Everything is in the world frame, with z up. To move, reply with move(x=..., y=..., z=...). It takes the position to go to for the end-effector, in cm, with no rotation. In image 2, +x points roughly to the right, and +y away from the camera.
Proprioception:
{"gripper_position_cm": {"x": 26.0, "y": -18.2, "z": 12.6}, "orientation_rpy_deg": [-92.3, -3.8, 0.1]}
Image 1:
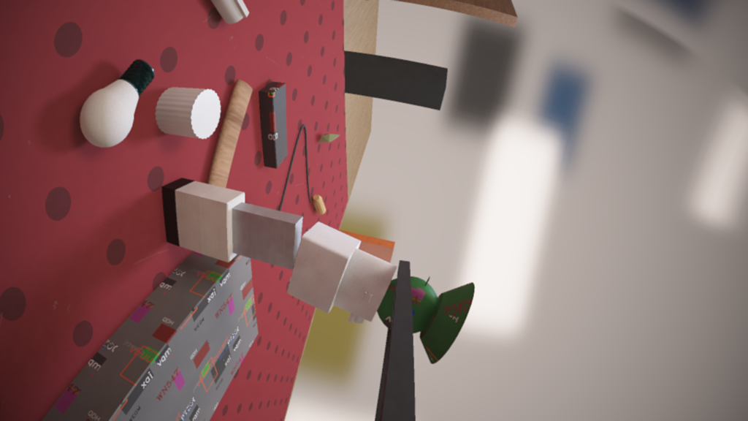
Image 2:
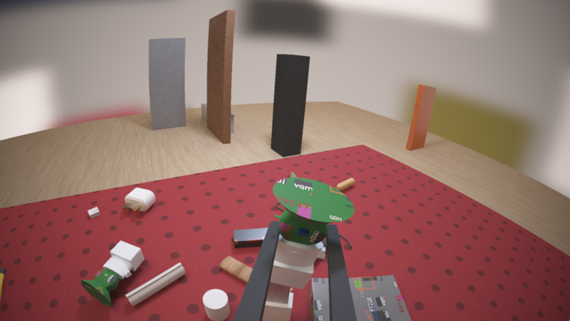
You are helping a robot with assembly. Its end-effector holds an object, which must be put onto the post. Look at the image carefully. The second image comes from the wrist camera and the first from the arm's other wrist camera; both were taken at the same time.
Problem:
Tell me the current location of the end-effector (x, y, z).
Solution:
{"x": 26.0, "y": -18.2, "z": 12.6}
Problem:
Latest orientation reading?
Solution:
[-92.3, -3.8, 0.1]
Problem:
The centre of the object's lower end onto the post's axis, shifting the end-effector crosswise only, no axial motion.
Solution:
move(x=25.5, y=-17.9, z=12.6)
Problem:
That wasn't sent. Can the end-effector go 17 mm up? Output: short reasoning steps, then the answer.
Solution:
Now at {"x": 26.0, "y": -18.2, "z": 12.6}
Move by {"x": 0.0, "y": 0.0, "z": 1.7}
x: 26.0 + 0.0 = 26.0
y: -18.2 + 0.0 = -18.2
z: 12.6 + 1.7 = 14.3
=> move(x=26.0, y=-18.2, z=14.3)
